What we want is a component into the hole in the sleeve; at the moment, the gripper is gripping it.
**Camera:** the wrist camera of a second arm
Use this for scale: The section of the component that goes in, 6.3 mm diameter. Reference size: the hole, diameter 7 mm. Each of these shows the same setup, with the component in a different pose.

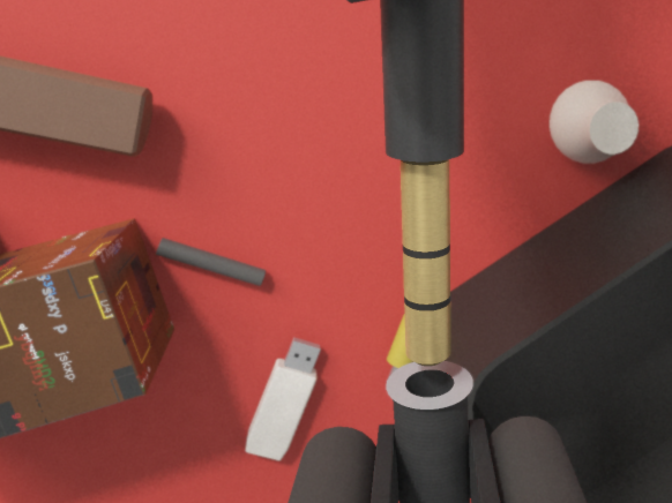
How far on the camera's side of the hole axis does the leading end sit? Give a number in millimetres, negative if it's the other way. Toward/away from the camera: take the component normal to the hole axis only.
0

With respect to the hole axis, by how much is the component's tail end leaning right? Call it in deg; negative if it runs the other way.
1

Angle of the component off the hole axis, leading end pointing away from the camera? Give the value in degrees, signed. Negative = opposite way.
1

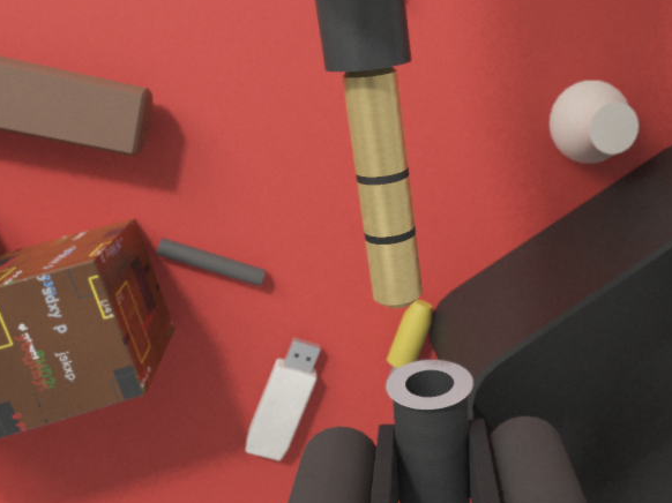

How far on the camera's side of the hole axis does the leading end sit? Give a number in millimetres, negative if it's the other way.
5

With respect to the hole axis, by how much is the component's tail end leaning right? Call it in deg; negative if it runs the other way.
-4

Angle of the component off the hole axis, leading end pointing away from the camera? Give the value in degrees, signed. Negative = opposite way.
0

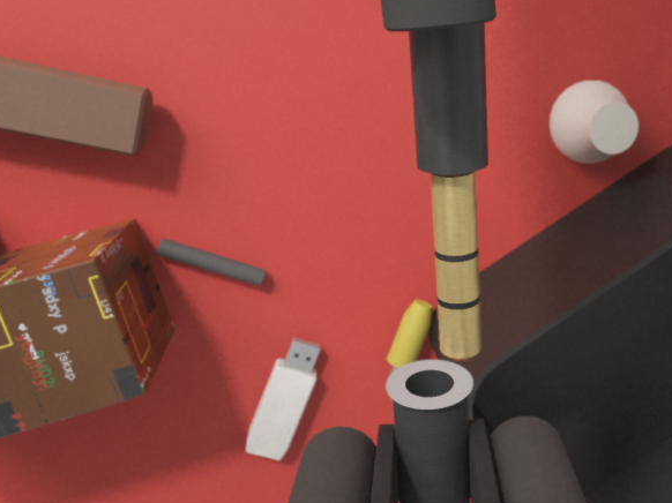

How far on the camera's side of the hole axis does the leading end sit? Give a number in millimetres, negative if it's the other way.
-8

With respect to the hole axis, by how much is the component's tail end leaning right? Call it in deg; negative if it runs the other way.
-1

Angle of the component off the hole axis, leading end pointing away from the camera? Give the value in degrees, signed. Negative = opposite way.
1

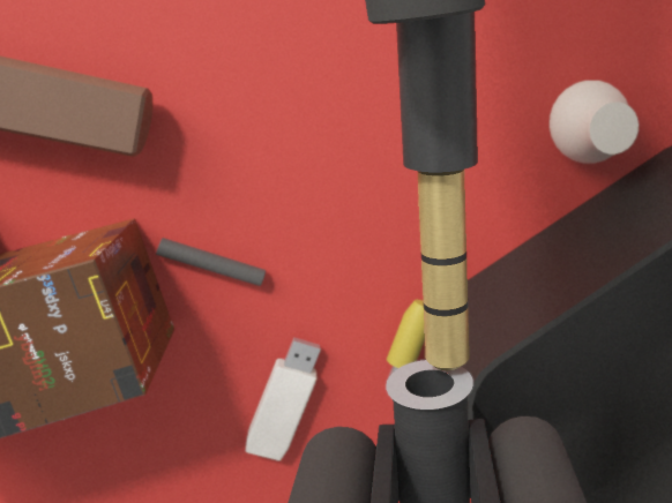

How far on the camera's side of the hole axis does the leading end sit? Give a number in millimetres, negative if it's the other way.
-3

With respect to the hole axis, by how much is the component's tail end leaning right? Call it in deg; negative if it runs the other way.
0

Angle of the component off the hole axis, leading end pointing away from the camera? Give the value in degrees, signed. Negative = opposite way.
-1

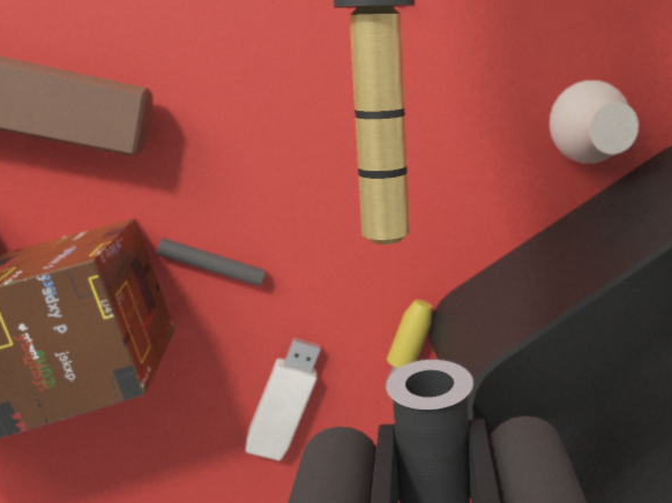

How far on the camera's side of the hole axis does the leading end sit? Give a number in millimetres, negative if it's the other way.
-1

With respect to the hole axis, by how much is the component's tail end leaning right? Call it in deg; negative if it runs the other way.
1

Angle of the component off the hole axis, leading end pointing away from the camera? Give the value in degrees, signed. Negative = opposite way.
-4

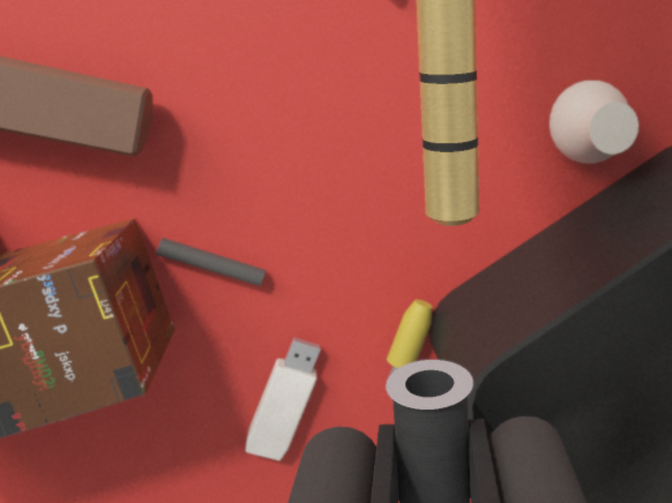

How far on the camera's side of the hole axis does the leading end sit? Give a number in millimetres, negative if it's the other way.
9

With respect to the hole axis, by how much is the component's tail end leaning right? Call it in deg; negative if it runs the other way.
0

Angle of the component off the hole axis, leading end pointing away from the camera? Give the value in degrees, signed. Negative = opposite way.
0

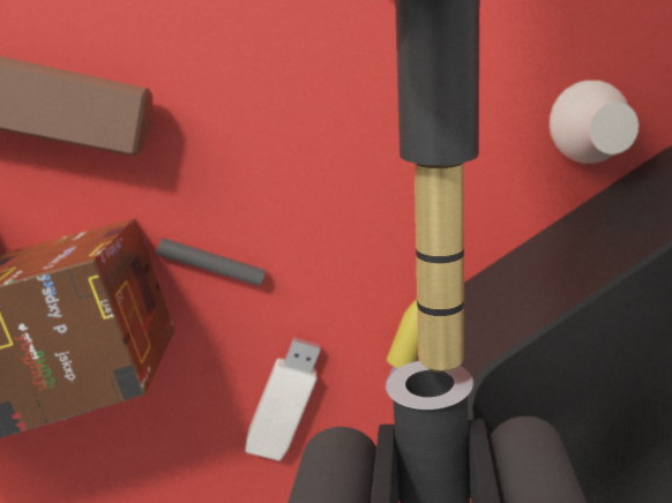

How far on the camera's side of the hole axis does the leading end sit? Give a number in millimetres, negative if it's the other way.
1

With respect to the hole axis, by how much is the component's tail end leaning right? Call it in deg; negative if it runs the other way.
1

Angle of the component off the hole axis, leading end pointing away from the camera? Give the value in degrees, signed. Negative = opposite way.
0

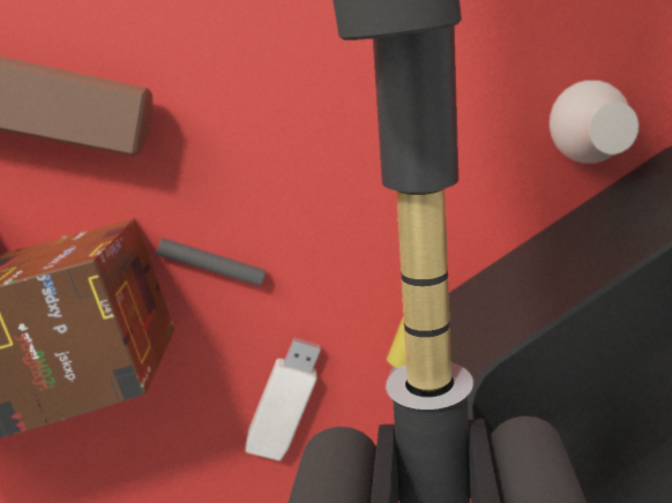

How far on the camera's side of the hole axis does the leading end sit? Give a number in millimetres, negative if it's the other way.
0

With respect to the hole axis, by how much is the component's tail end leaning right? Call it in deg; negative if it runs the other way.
0

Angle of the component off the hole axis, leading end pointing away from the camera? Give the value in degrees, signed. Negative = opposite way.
0
